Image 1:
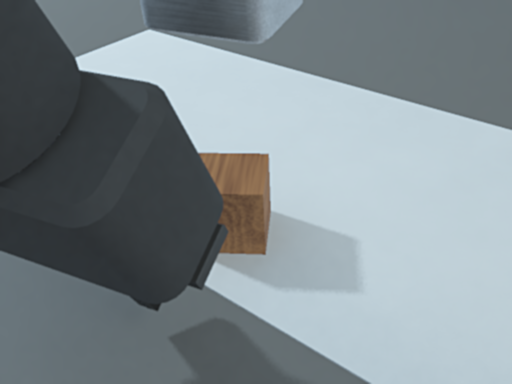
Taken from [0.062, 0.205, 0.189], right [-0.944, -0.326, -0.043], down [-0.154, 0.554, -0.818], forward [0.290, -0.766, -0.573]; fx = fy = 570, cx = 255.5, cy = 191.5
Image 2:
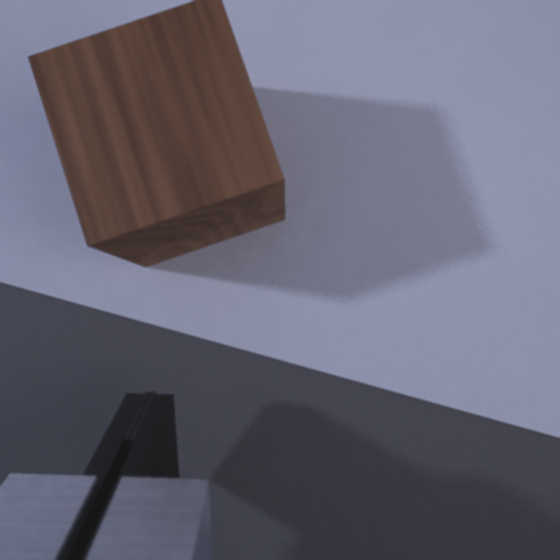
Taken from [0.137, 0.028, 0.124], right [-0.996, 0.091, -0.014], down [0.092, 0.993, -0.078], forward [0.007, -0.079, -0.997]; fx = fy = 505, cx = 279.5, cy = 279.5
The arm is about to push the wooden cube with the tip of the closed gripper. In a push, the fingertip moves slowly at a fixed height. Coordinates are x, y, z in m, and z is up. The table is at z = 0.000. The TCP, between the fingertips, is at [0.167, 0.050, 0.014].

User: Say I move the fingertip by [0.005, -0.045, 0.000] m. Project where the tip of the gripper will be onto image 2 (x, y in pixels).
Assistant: [116, 231]

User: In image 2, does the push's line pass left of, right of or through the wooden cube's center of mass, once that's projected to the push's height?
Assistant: Left of it

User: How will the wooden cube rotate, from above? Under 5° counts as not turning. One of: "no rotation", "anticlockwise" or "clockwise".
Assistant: clockwise

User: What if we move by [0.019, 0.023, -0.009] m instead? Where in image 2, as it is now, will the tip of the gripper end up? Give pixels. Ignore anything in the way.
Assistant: [89, 539]
